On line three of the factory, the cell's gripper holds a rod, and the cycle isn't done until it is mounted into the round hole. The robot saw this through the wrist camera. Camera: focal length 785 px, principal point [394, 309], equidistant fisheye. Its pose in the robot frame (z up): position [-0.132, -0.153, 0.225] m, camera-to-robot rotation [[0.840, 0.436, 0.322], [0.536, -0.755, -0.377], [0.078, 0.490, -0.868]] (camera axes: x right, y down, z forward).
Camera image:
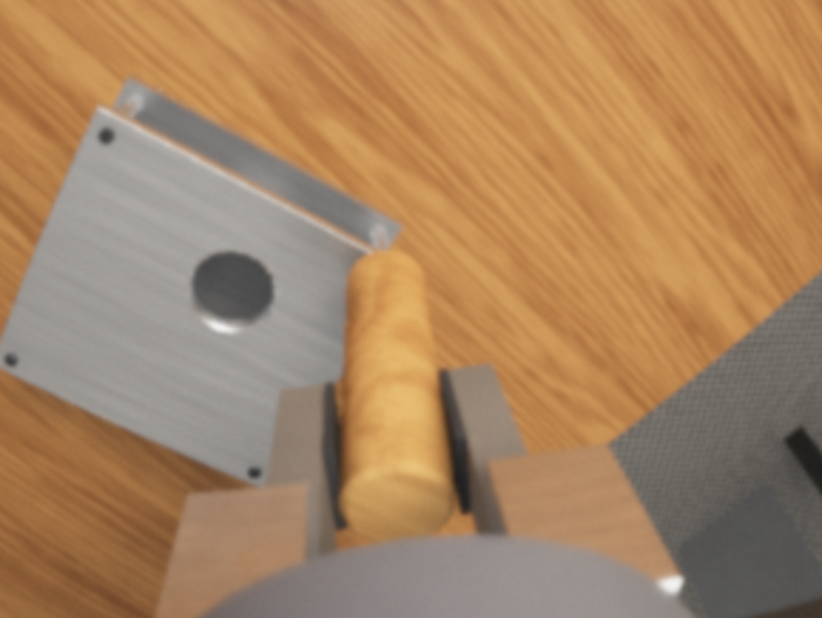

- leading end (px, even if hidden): [386, 283]
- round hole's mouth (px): [231, 292]
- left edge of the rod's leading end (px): [351, 281]
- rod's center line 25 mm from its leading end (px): [388, 336]
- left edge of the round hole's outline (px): [189, 290]
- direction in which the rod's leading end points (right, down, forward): [-0.04, -0.52, 0.85]
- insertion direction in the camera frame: [-0.08, -0.49, 0.87]
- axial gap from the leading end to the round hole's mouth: 4.5 mm
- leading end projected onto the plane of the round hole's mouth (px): [384, 275]
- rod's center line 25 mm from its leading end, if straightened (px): [393, 332]

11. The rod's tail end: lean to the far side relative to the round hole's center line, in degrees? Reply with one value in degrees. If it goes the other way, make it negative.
2

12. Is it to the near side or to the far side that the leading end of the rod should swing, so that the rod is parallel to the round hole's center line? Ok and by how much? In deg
far side, 2 degrees

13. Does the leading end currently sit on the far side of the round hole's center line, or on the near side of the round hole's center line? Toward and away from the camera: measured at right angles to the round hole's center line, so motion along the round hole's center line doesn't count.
near side

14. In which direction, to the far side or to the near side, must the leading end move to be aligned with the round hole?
far side

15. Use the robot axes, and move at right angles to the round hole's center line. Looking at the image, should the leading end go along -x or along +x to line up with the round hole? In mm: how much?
-x, 33.3 mm

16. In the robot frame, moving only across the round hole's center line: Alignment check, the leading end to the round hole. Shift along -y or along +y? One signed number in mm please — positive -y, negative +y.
25.0

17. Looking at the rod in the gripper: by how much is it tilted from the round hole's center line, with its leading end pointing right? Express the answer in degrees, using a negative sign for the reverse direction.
2

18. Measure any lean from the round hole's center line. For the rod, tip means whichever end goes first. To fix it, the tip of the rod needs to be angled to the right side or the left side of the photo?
It needs to be angled to the left side.

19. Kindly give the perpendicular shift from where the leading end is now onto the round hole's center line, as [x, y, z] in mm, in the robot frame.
[-33.3, -25.0, 0.0]

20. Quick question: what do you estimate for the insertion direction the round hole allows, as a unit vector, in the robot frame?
[0.00, 0.00, -1.00]
